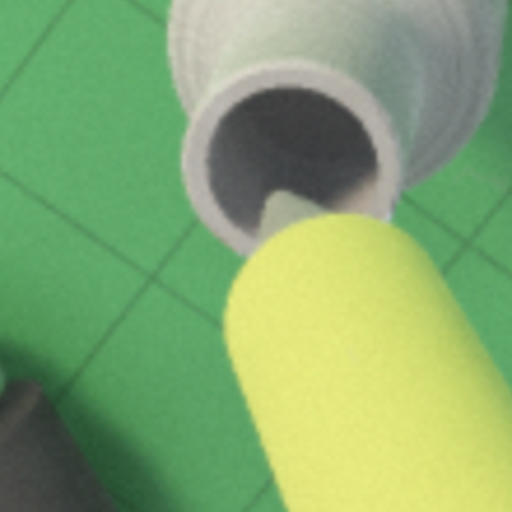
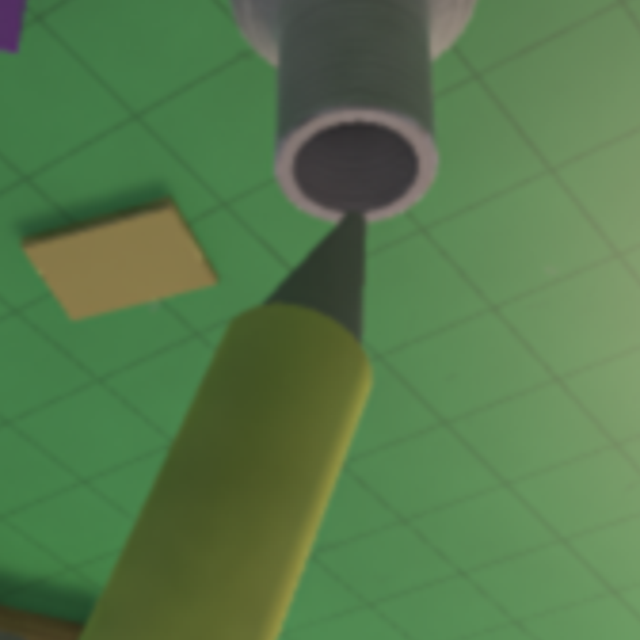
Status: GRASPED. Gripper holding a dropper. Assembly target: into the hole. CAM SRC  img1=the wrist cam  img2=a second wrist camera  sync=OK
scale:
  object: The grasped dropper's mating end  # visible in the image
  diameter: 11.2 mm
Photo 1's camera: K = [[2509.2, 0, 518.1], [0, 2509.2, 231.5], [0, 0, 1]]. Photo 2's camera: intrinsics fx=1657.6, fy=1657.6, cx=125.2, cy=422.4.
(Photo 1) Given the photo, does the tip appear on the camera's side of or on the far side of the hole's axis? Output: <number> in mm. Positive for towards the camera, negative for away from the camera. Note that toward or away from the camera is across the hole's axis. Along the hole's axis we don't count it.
0
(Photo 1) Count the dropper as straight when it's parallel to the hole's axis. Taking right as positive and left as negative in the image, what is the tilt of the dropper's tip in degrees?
-15.5°
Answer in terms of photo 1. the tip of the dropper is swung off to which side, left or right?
left
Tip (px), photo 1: (281, 206)
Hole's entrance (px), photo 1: (292, 168)
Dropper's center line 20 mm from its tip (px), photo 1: (336, 319)
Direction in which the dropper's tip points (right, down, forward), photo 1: [-0.25, -0.35, 0.90]
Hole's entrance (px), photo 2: (355, 168)
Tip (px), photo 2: (355, 220)
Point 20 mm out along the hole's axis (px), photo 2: (357, 324)
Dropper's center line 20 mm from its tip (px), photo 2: (294, 364)
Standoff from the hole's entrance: 7 mm
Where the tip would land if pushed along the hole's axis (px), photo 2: (354, 167)
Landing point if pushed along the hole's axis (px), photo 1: (293, 170)
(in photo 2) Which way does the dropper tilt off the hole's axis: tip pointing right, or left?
Right
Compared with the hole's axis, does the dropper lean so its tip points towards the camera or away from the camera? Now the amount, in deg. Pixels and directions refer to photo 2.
5.8° away
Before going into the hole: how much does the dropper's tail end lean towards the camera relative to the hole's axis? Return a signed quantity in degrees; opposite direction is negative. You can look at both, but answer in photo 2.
5.8
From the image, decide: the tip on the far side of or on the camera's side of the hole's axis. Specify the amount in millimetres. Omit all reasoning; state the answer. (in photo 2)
0 mm
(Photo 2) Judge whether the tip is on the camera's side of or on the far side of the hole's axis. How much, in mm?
0 mm
